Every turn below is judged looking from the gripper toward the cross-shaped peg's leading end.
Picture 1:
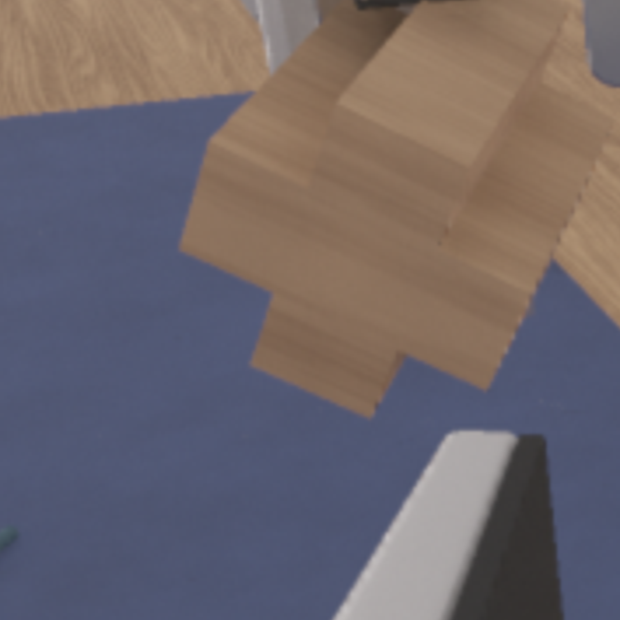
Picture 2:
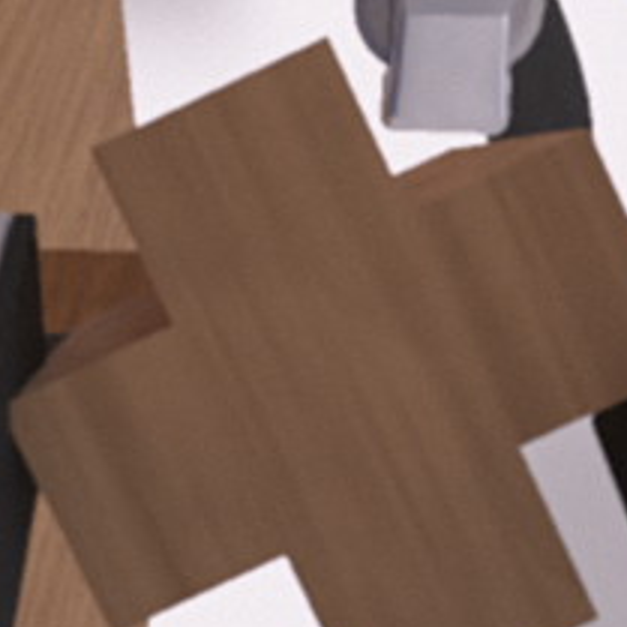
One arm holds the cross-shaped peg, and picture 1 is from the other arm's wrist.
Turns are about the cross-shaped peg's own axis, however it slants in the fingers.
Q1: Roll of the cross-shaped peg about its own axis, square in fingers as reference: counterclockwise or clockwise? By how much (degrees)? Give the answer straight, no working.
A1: Counterclockwise, 26°
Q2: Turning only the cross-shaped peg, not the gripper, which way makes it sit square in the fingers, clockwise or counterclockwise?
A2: Clockwise
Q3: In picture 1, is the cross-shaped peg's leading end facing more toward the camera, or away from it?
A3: Toward
